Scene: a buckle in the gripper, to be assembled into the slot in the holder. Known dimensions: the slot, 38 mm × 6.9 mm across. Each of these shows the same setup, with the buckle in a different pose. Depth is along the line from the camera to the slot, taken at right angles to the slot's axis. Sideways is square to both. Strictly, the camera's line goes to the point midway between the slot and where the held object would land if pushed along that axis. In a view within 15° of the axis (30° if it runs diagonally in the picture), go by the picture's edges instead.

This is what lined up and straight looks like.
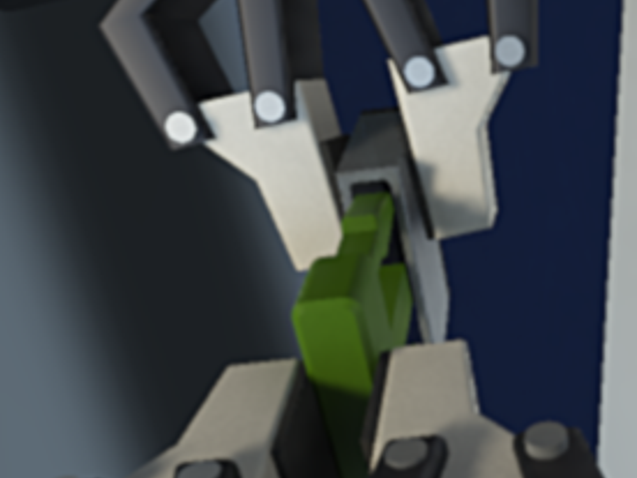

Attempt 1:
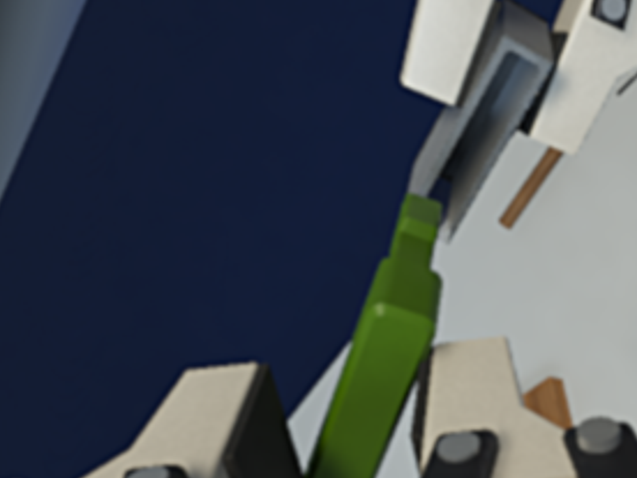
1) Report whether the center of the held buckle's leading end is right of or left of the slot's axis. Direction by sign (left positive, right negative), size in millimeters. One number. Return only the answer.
+11

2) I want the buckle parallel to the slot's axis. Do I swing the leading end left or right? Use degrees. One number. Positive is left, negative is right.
0

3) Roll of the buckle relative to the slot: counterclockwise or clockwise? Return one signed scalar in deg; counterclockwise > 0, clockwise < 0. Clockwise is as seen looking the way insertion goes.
+8

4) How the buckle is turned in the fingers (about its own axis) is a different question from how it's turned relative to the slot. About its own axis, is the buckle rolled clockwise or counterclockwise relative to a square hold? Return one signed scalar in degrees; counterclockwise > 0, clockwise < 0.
-29

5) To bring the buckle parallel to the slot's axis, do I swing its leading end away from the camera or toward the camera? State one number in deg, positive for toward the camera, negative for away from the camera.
-1

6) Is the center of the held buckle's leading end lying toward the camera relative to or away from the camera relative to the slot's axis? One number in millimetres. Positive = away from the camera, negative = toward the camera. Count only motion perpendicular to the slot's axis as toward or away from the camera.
+18

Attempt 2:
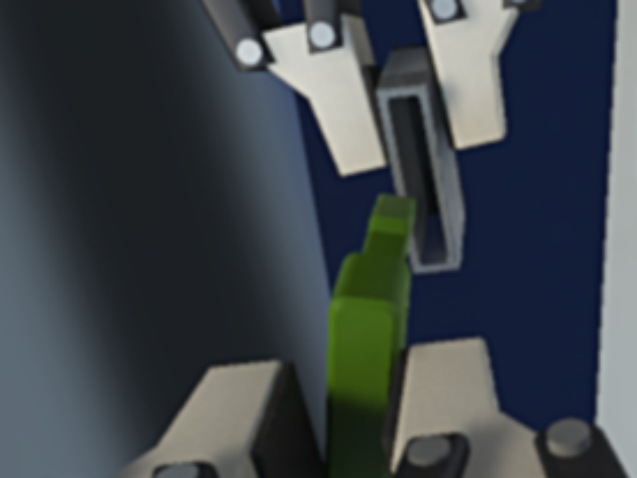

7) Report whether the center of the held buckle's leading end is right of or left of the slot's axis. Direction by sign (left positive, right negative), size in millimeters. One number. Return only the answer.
+1

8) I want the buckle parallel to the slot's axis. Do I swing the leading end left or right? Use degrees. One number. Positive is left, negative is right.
0

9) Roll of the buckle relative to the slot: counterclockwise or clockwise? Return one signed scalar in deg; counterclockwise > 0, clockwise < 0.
-14

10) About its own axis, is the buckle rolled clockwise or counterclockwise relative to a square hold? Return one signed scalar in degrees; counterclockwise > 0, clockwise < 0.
-14

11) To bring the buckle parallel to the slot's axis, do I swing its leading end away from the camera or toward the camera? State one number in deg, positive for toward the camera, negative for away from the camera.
+1

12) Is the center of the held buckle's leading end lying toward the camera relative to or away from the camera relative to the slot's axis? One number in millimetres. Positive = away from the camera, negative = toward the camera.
+2

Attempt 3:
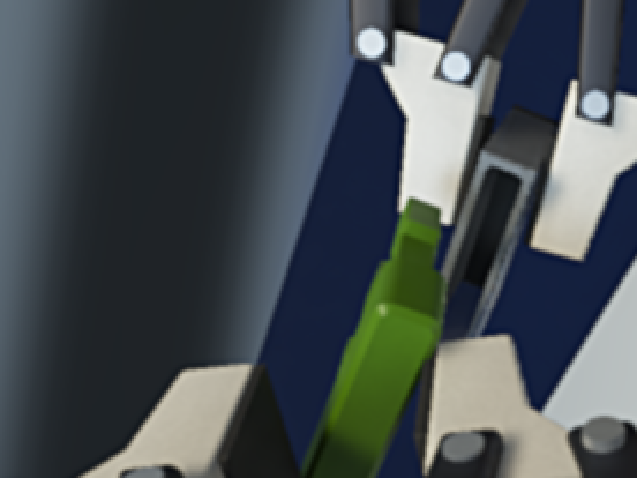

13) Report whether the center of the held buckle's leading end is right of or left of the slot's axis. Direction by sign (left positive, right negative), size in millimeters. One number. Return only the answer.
+11

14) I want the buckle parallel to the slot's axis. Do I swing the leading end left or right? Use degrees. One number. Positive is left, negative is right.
-11

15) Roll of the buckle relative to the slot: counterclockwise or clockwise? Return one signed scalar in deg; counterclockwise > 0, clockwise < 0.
-5

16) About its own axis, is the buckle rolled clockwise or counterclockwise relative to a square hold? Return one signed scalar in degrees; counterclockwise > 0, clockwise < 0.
-31
